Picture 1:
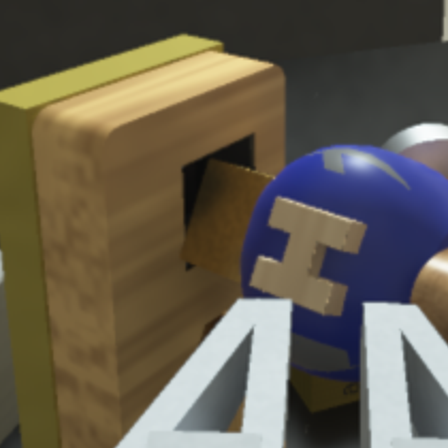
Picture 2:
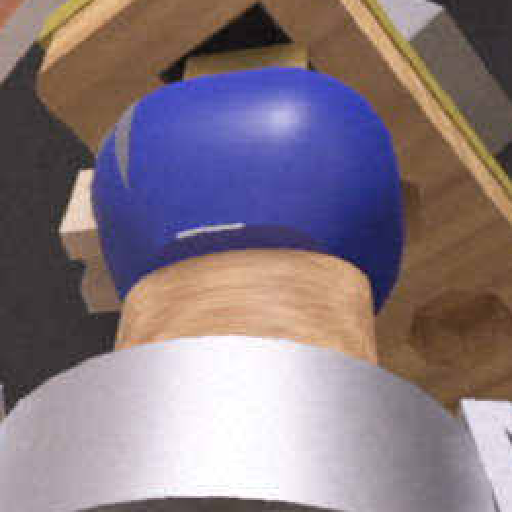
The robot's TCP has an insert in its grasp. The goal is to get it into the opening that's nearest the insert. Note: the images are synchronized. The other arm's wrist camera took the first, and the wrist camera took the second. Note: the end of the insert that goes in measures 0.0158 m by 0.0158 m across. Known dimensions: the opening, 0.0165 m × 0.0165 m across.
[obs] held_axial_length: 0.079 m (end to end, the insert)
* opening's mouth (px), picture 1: [221, 200]
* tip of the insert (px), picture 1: [224, 213]
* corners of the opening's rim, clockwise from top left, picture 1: [184, 168], [252, 136], [254, 227], [188, 267]
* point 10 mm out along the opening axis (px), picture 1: [272, 215]
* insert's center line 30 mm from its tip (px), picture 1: [382, 269]
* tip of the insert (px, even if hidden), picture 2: [256, 98]
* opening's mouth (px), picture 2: [247, 85]
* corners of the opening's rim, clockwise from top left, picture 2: [162, 75], [258, 5], [330, 94], [237, 156]
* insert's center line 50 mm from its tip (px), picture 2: [241, 360]
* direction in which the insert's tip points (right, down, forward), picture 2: [0.04, -0.59, 0.81]
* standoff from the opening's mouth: 0.6 mm
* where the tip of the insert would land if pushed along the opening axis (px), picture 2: [256, 96]
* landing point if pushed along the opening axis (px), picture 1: [221, 213]
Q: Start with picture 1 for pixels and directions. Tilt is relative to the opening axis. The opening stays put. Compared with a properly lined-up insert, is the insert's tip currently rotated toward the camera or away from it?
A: The tip is rotated 2° away from the camera.
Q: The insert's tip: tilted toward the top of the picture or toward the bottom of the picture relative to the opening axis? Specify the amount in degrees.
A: up, 1°
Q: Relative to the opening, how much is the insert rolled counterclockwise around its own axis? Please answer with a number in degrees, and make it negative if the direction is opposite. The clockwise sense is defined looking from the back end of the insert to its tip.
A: -28
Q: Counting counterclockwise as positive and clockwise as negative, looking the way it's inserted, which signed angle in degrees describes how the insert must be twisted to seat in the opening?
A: 28°
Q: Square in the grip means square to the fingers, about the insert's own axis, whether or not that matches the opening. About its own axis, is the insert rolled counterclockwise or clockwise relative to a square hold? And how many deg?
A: counterclockwise, 13°
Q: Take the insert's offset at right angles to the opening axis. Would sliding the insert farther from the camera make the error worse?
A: Yes
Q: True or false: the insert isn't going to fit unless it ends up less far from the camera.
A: True
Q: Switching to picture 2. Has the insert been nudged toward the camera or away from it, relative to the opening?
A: Away from it
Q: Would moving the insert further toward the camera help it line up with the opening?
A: Yes
